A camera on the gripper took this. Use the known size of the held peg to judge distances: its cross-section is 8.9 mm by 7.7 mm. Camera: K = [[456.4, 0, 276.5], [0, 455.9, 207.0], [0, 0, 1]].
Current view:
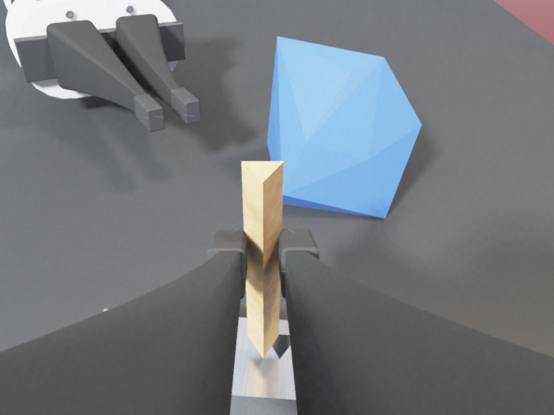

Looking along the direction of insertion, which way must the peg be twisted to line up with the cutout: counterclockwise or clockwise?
clockwise
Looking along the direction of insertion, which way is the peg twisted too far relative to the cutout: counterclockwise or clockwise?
counterclockwise
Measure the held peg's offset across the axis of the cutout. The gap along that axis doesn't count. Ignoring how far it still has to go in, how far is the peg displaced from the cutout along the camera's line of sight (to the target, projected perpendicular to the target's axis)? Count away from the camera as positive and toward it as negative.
-4 mm
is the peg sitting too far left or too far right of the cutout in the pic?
too far left
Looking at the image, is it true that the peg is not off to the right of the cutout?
Yes
